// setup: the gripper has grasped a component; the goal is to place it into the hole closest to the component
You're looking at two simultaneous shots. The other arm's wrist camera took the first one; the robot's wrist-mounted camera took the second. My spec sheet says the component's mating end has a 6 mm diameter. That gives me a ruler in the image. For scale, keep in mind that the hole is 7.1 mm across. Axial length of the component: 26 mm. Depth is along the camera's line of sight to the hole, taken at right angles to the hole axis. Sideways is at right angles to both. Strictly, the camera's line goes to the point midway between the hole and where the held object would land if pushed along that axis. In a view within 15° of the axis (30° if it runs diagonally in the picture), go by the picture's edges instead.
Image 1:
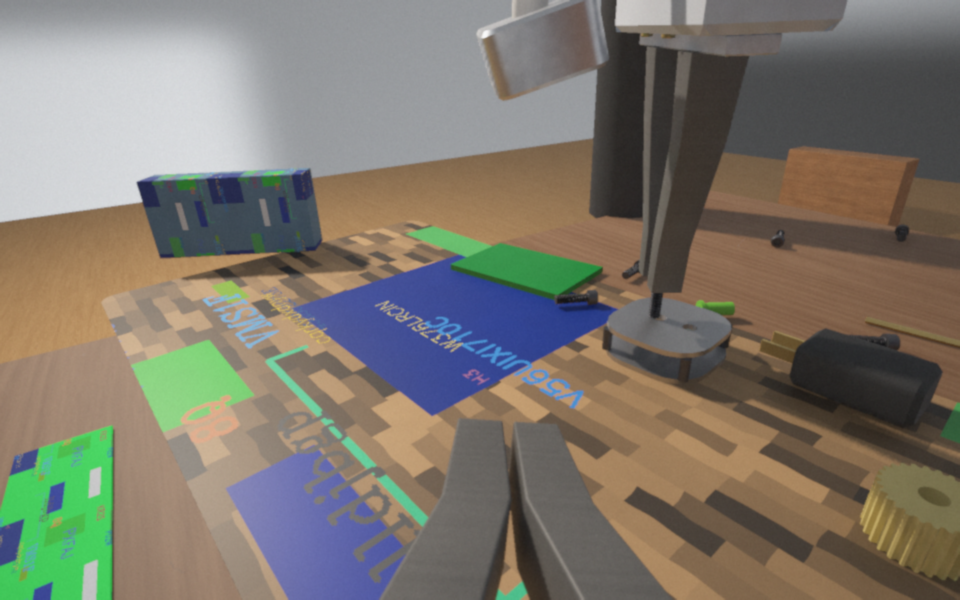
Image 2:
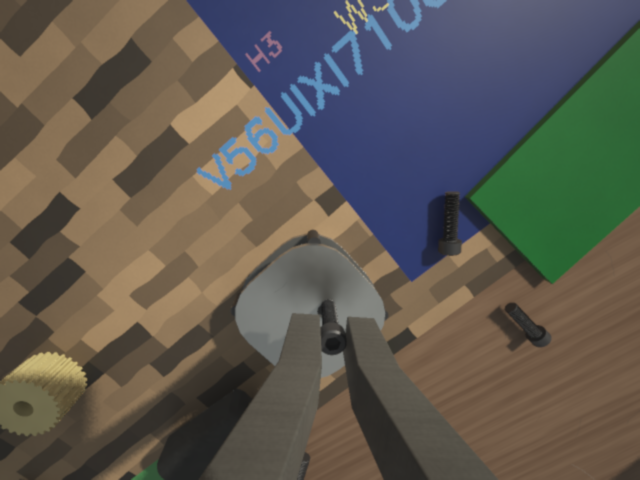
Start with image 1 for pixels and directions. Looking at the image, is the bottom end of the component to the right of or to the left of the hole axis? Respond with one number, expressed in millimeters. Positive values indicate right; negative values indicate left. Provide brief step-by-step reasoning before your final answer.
Tip at (654, 316), hole at (659, 317)
Gap along the axis ≈ 0.3 mm
Pushed straight in, it lands at (654, 316)
Its miss has a component of 5.7 px left
Scale that way ≈ 2.03 px/mm
Offset = 5.7 / 2.03 = 2.8 mm
Answer: -2.8

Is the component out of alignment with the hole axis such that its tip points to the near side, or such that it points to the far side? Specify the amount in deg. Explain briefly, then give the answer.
If it were straight, the component would be seen about 64° from end-on
It's seen about 61° from end-on
Its back end leans 64 - 61 = 3° to the near side, so its tip points to the far side
Answer: 3° to the far side
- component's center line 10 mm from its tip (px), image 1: (656, 299)
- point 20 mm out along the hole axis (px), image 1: (664, 281)
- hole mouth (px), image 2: (325, 311)
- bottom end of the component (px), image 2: (328, 305)
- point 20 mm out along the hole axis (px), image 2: (331, 339)
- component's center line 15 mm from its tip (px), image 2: (330, 325)
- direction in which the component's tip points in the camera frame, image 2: [-0.02, -0.28, 0.96]
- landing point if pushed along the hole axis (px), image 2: (328, 305)

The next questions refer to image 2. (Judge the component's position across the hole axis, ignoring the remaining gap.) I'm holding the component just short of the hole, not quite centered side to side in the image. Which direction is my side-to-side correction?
Leftward.

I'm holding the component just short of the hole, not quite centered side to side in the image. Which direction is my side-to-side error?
Rightward.
